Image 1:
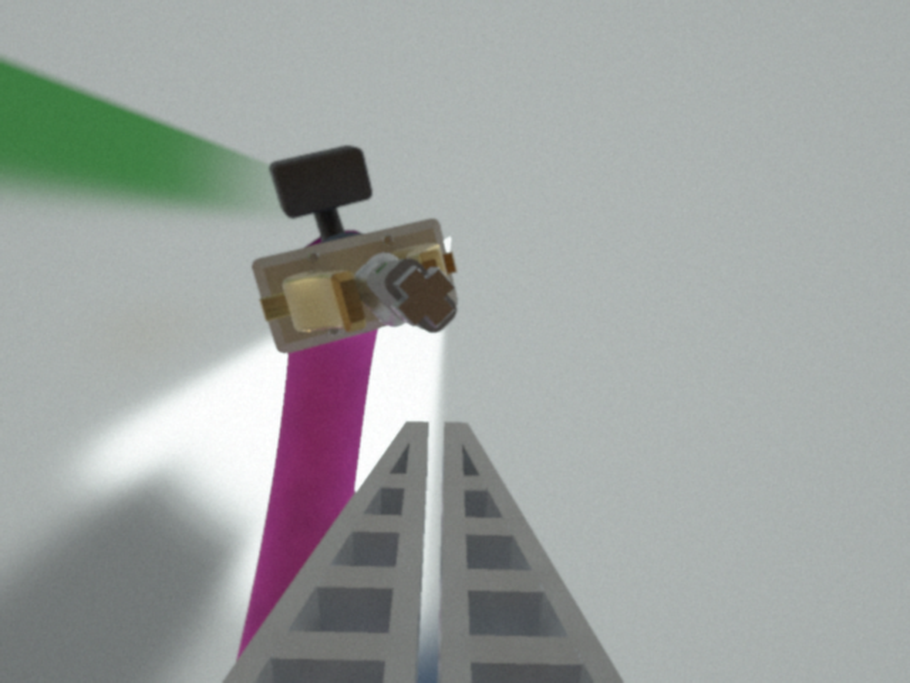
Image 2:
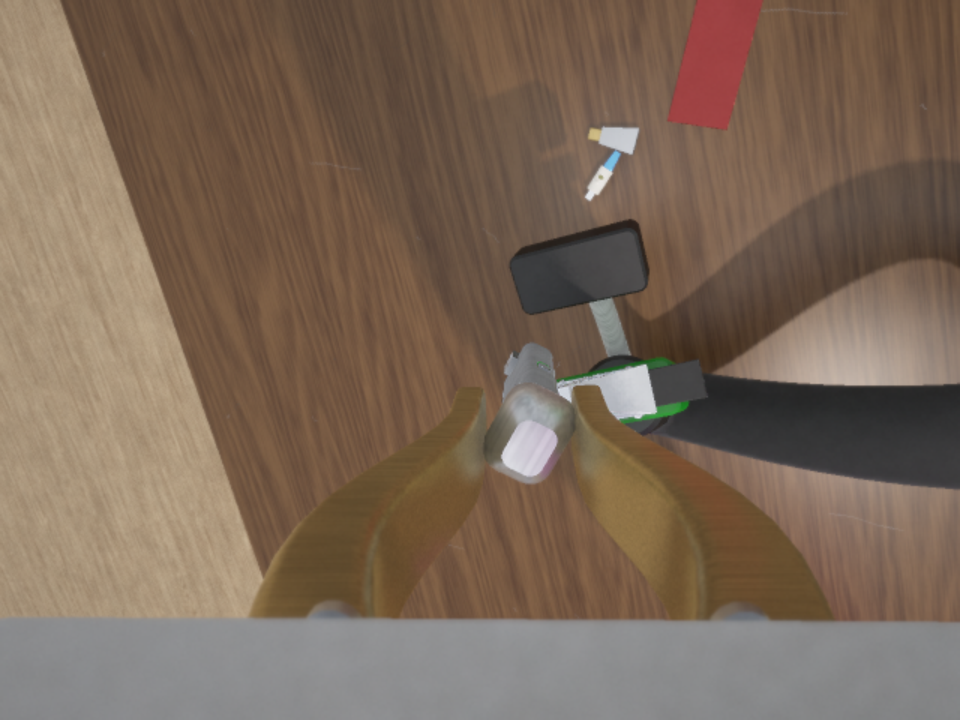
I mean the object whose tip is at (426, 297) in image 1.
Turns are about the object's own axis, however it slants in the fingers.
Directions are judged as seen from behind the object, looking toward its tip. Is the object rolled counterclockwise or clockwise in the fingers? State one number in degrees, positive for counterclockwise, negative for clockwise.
-29

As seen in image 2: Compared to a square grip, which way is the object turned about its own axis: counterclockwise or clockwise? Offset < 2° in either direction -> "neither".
Clockwise

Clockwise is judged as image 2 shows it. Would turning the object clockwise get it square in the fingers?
No

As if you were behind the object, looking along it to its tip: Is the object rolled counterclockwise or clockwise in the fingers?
Clockwise
